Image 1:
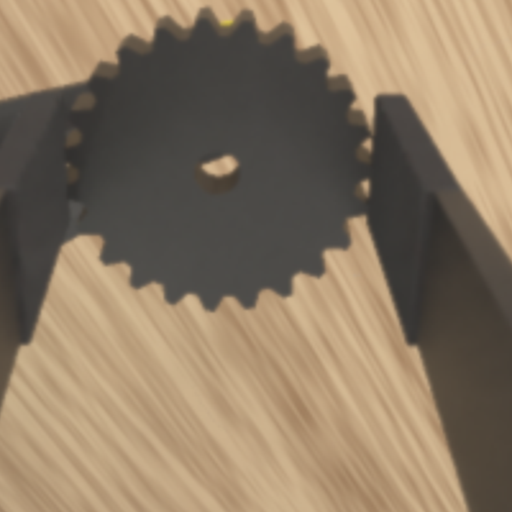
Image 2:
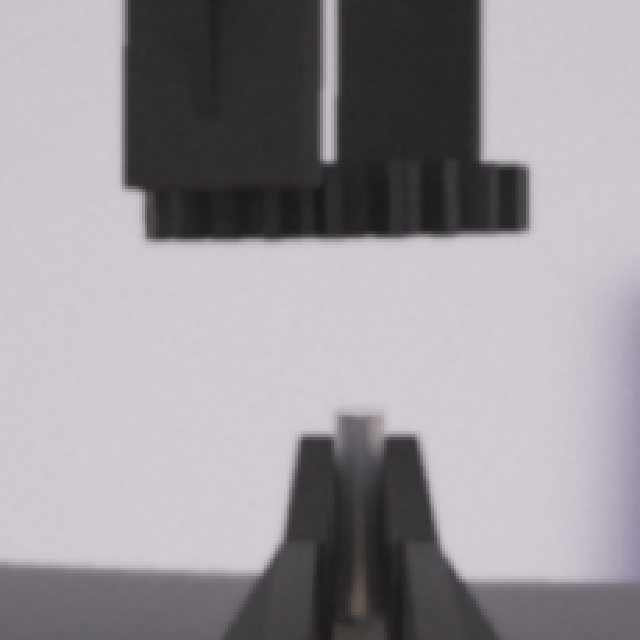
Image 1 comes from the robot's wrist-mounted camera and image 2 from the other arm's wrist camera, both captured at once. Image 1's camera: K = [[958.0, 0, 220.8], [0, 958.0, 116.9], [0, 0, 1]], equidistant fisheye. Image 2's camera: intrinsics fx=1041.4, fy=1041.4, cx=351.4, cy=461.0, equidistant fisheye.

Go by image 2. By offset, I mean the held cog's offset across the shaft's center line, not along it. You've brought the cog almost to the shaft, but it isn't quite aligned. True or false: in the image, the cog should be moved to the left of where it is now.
False
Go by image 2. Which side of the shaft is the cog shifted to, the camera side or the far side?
The camera side, 2.0 mm.
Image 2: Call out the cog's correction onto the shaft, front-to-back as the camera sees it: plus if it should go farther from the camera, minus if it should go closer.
+2.0 mm
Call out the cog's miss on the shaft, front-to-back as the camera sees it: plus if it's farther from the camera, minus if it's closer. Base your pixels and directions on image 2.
-2.0 mm
